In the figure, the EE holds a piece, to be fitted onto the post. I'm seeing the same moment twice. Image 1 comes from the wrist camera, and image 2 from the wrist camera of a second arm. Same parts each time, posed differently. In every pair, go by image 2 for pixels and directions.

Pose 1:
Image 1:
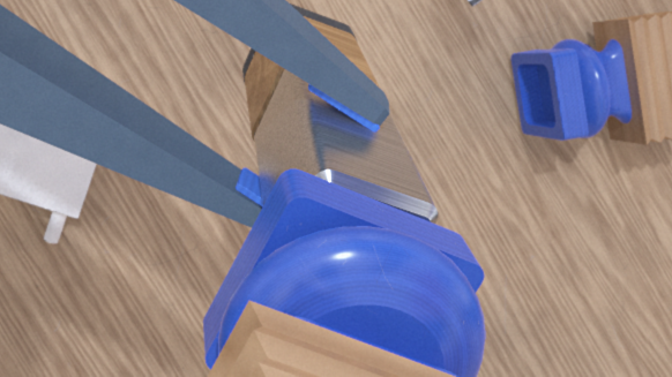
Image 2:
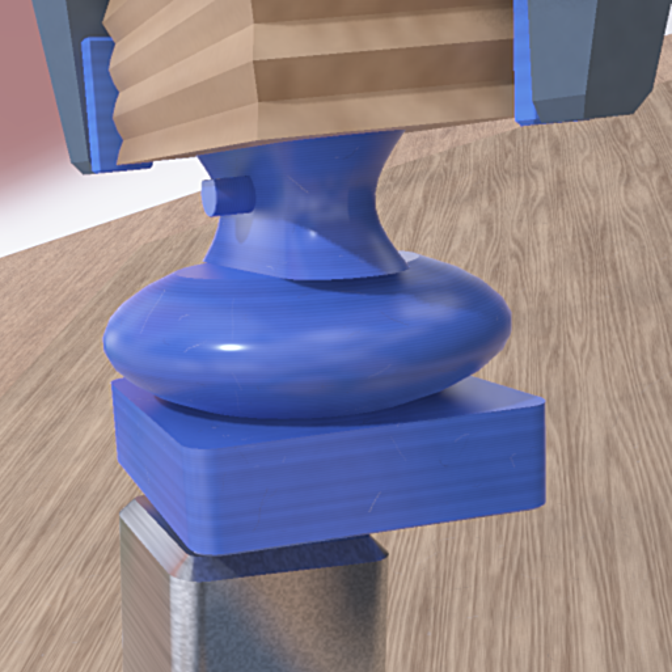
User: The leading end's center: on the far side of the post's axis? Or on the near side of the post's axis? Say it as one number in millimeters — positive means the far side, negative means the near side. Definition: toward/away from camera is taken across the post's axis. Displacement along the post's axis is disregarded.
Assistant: 0
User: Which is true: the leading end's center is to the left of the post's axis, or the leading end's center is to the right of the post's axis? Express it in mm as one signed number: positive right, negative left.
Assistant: 7
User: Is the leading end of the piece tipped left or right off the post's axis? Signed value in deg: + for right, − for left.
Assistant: 3
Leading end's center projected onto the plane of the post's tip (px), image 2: (303, 517)

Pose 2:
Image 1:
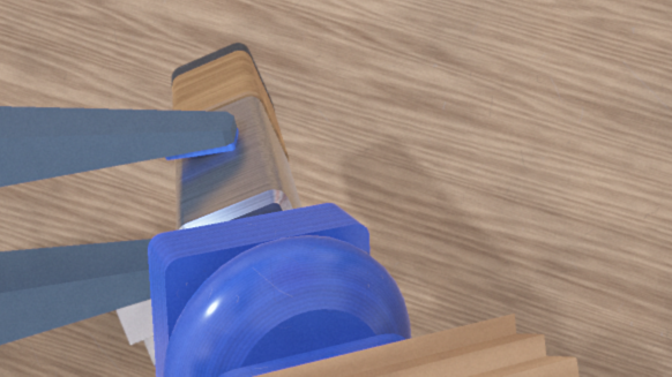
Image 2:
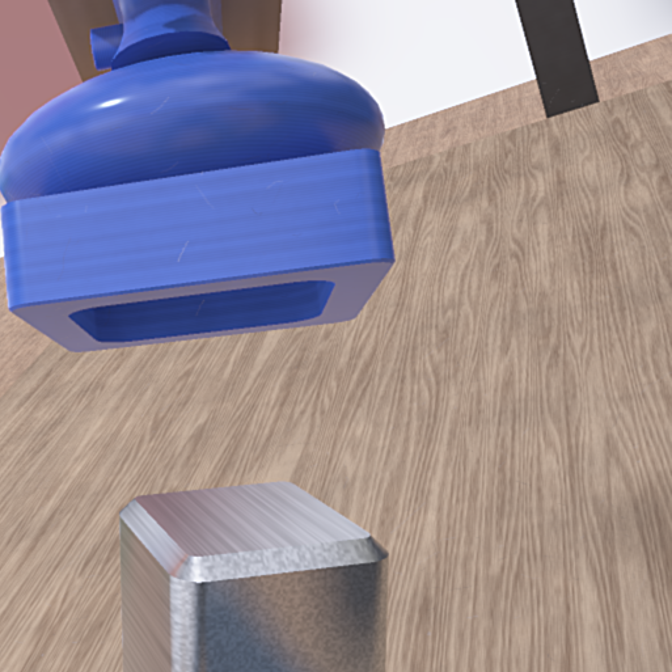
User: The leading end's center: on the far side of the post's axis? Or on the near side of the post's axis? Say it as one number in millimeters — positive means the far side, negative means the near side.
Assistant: -2
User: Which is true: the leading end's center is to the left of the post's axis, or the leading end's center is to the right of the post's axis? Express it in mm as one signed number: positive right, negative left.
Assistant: -5
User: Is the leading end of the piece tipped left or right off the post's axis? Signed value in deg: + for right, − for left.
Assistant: 6
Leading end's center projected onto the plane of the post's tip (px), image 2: (204, 520)

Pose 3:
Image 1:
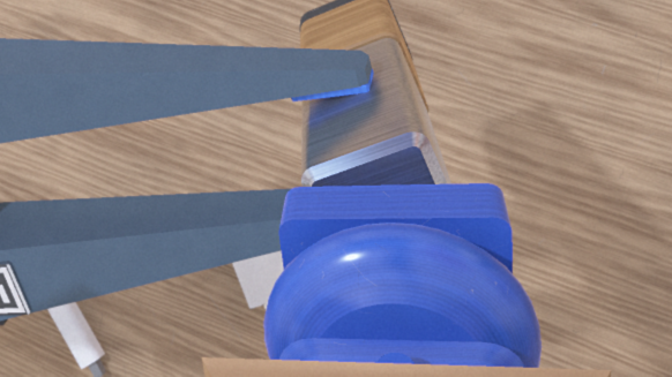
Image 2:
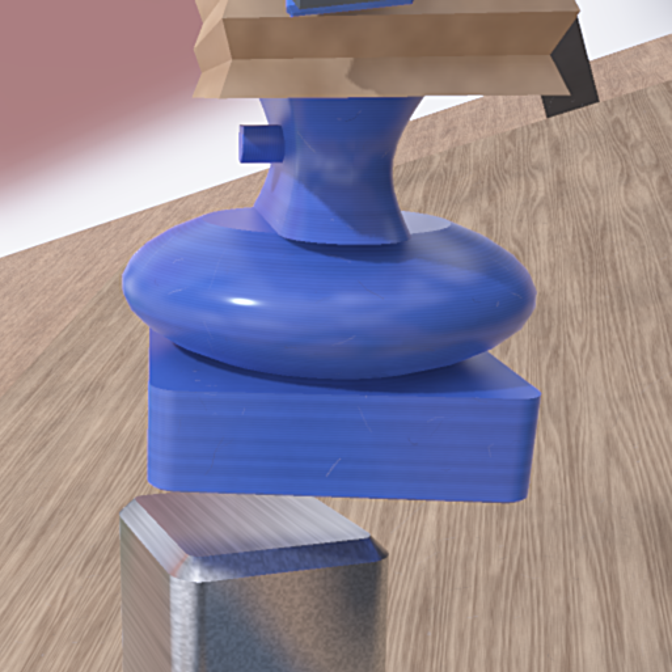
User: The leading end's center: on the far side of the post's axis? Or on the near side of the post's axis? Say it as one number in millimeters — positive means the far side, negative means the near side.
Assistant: 2
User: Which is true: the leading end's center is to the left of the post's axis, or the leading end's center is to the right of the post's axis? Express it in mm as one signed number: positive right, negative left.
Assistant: 7
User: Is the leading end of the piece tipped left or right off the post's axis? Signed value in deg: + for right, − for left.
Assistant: -3
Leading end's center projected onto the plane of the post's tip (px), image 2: (306, 512)

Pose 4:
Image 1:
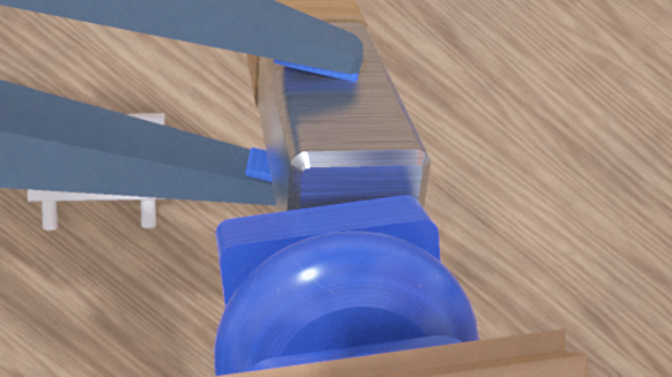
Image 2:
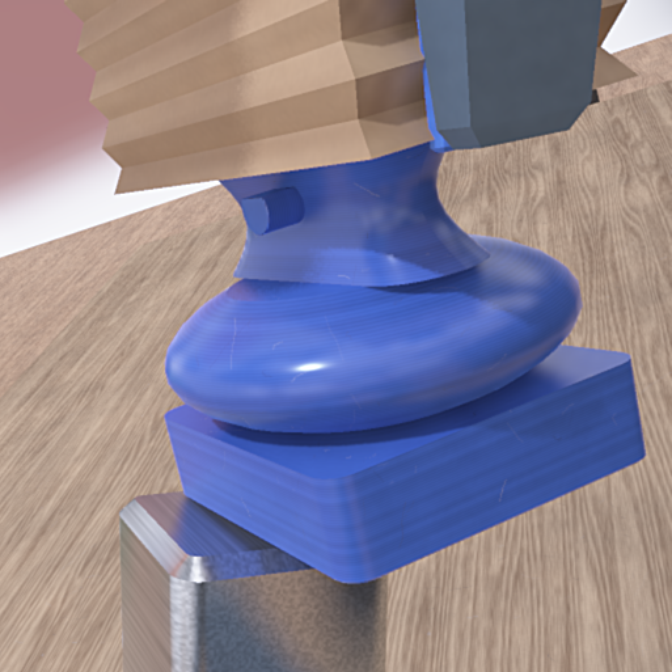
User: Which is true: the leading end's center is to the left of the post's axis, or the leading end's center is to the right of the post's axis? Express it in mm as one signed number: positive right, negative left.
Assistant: 16
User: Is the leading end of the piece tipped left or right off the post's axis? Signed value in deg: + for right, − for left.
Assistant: 13
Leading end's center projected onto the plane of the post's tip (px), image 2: (388, 518)

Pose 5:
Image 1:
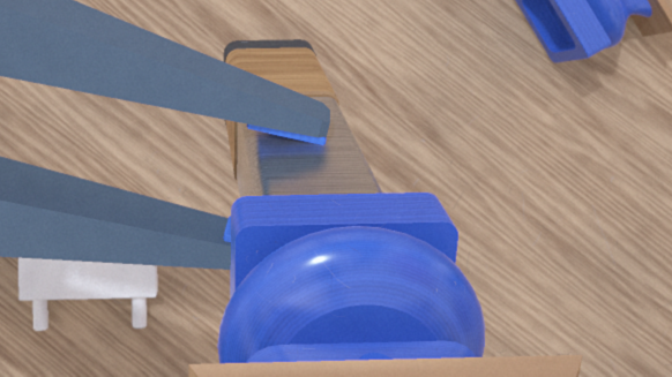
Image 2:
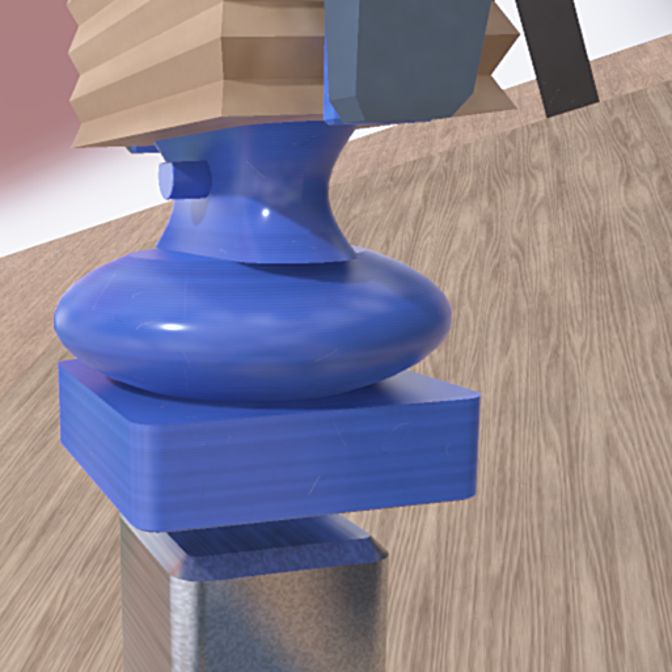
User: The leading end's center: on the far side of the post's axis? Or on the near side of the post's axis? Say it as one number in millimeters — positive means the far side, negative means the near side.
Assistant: 0
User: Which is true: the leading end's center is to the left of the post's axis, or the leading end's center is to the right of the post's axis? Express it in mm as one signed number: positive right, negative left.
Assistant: 0
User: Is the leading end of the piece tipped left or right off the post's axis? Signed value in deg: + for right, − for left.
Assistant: 0
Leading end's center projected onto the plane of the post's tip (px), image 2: (244, 515)

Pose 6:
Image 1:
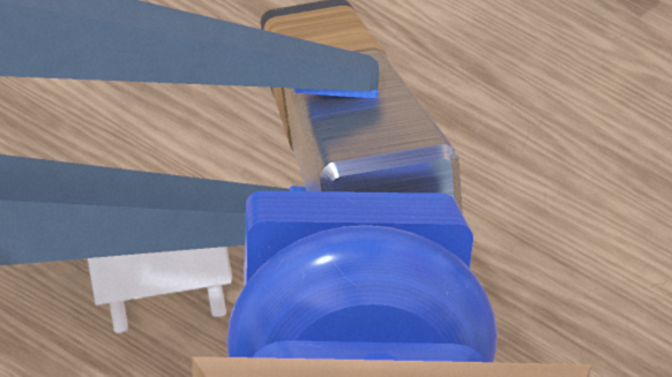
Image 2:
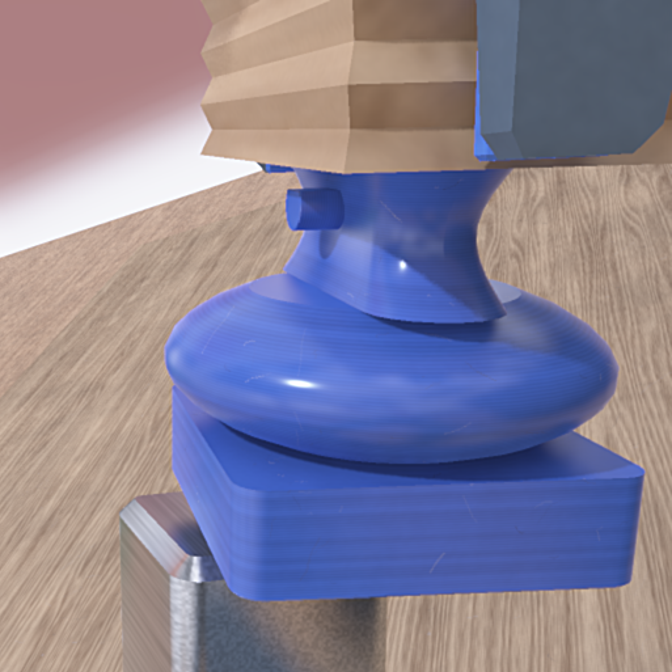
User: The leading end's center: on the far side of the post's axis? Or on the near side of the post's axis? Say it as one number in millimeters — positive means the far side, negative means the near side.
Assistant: -6
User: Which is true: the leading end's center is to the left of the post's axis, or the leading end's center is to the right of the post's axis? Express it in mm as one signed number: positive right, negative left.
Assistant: 13
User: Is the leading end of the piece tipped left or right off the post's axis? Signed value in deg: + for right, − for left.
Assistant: -1
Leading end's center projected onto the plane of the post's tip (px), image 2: (365, 539)
